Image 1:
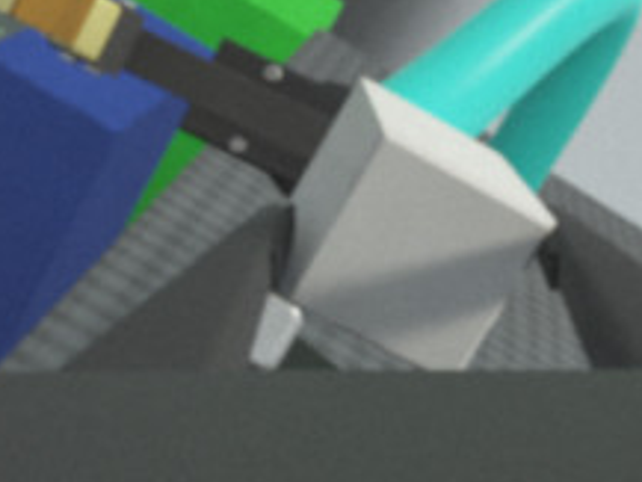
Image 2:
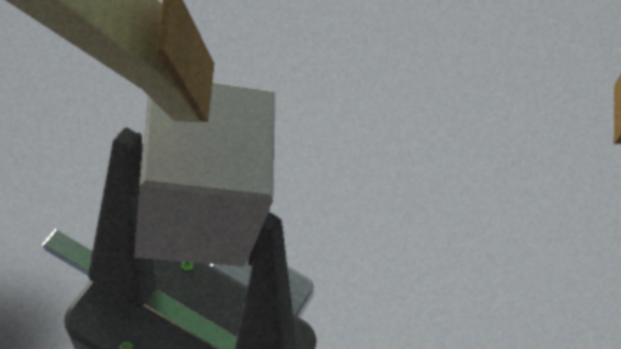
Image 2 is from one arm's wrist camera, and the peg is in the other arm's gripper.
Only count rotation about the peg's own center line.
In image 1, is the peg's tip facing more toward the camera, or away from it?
Away

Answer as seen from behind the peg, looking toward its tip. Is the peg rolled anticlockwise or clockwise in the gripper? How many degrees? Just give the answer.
30.6° clockwise

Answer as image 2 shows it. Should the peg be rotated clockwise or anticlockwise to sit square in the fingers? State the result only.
Clockwise
